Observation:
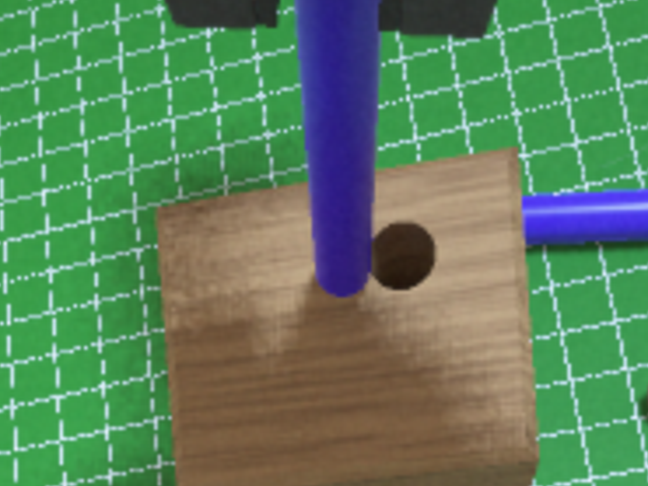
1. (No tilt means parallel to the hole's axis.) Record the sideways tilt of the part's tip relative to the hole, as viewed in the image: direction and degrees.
Left, 8°
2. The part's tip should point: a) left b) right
b
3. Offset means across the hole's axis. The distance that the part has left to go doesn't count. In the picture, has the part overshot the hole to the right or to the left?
It has overshot to the left.
